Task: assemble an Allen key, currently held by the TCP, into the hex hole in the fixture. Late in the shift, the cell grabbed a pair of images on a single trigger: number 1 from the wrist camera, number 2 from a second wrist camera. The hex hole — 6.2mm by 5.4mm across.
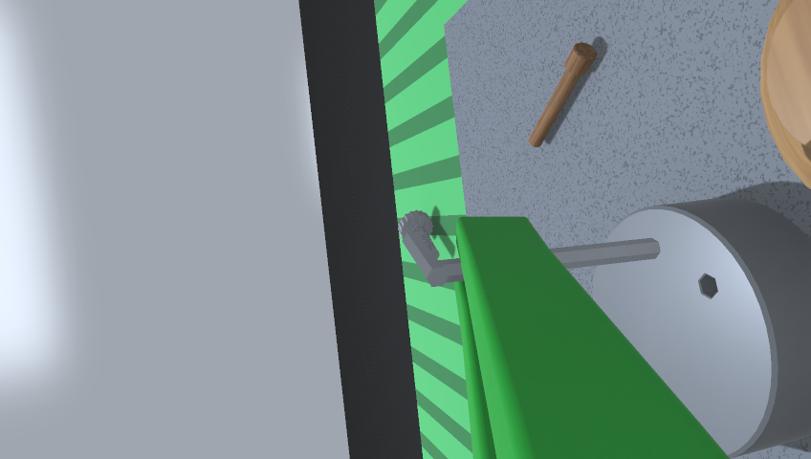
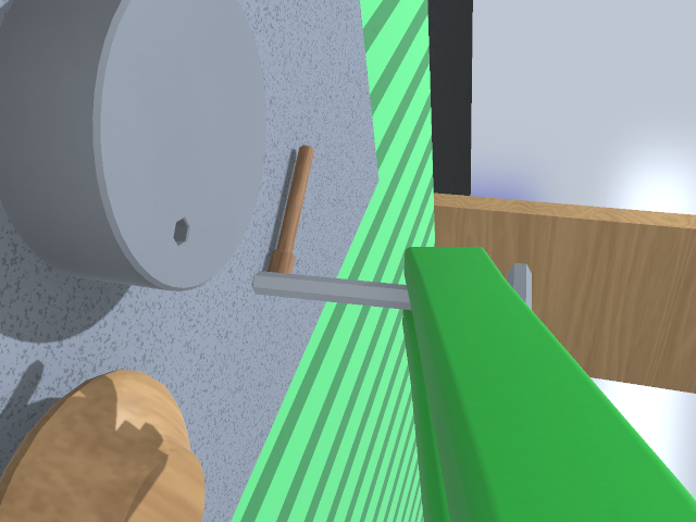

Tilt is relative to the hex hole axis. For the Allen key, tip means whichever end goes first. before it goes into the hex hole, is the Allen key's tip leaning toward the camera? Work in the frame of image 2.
yes
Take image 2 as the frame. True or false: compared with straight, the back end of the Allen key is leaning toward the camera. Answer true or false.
false
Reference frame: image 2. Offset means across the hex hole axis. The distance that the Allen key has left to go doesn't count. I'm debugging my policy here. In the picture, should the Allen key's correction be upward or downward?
Upward
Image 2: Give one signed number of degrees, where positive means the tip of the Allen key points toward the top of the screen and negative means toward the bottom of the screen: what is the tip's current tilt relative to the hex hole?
-2
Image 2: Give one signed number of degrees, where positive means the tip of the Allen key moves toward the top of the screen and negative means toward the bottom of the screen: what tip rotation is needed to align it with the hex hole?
2
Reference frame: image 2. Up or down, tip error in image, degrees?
Down 2°
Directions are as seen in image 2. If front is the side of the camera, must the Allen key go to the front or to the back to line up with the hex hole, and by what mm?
To the front, 8 mm.
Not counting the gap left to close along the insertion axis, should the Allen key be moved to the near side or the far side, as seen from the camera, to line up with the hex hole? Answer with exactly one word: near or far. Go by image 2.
near
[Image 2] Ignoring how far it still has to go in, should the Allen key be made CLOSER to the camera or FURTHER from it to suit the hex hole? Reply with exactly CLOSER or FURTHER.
CLOSER
